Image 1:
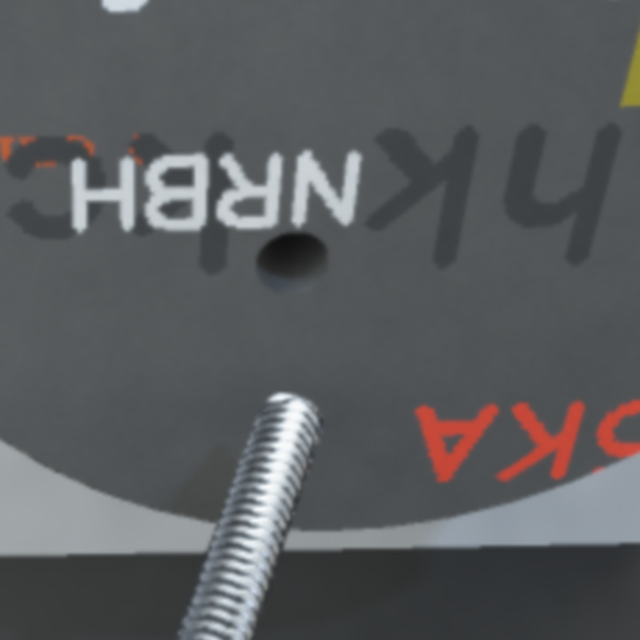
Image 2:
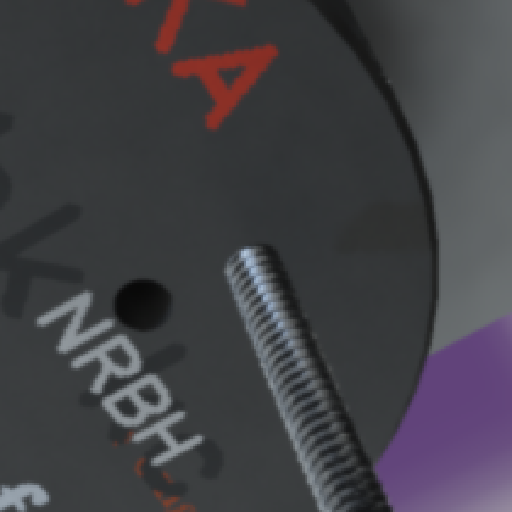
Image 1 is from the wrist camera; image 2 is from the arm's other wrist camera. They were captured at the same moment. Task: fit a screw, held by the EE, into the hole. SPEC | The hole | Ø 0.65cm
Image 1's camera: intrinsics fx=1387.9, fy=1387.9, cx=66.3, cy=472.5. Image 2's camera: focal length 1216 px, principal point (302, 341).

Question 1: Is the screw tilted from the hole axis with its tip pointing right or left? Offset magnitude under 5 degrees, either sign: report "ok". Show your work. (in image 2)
Tip at (251, 263)
30 mm back along its center line: (349, 494)
If it were straight, that would be at (281, 434)
The difference has a component of 69.6 px right
At about 11.84 px/mm, that's 69.6 / 11.84 = 5.9 mm
Its rear end leans asin(5.9 / 30) = 11° that way, so its tip points left
Final answer: Left
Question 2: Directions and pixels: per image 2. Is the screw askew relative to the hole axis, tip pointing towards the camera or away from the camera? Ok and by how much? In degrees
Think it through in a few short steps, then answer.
Tip at (251, 263)
30 mm back along its center line: (349, 494)
If it were straight, that would be at (281, 434)
The difference has a component of 79.2 px away from the camera
At about 9.46 px/mm, that's 79.2 / 9.46 = 8.4 mm
Its rear end leans asin(8.4 / 30) = 16° that way, so its tip points towards the camera
Final answer: Towards, 16 degrees
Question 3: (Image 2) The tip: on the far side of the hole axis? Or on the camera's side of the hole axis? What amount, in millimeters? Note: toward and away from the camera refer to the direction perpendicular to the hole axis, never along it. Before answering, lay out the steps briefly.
Image 2: tip at (251, 263), hole at (143, 305)
Image 1: tip at (292, 416), hole at (292, 263)
Let g be the gap along the axis, d the offset away from image 2's camera, and s the offset to the right in image 2
s ≈ 11.7 mm
In image 2 it looks -4.3 mm out along the axis: 0.5 g + 0.87 d - 0.08 s = -4.3
In image 1 it looks 13.5 mm out along the axis: 0.57 g - 0.55 d + 0.61 s = 13.5
Solving: g = 4.8 mm, d = -6.6 mm
Final answer: Camera's side, 6.6 mm
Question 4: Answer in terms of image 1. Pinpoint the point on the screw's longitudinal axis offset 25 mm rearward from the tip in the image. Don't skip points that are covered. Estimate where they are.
(219, 620)
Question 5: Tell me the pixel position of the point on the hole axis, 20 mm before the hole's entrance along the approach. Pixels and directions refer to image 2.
(144, 411)
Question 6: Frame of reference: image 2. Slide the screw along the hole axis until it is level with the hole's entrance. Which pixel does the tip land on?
(248, 242)
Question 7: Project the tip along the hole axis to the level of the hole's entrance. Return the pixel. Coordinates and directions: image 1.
(286, 383)
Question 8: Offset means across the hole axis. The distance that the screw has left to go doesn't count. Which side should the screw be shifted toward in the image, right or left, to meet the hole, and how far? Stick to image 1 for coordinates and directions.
Right, 2.6 mm
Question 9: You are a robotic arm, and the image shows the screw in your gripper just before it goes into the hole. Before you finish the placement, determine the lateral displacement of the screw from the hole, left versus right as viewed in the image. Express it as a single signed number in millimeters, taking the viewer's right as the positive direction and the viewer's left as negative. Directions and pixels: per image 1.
-2.6 mm
